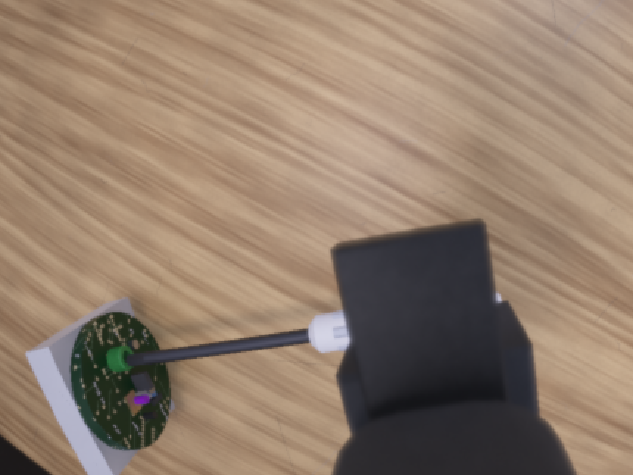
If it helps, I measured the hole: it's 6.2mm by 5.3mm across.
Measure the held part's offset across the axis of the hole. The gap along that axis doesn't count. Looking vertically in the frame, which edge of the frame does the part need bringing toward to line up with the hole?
The top edge
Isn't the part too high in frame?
No
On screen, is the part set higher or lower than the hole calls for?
lower
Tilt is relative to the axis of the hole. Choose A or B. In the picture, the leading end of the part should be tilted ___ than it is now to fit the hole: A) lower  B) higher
A
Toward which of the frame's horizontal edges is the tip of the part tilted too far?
Toward the top edge
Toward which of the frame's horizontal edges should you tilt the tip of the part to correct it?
Toward the bottom edge
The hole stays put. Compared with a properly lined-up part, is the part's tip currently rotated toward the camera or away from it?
The tip is rotated 3° toward the camera.
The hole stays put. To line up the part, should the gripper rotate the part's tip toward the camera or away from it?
Rotate the tip 3° away from the camera.
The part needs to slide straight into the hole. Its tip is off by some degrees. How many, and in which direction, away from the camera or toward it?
3 degrees, toward the camera.
